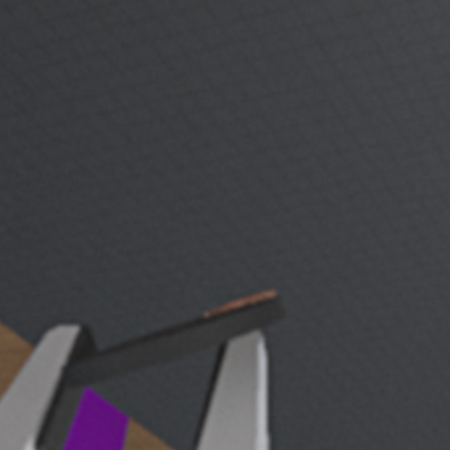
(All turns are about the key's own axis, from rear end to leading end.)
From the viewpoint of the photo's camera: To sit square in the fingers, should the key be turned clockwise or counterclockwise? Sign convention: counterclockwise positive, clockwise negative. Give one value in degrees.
-17
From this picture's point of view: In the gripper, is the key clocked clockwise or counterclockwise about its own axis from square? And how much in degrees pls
17 deg counterclockwise
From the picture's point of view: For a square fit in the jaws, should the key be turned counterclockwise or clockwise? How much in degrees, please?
17 deg clockwise
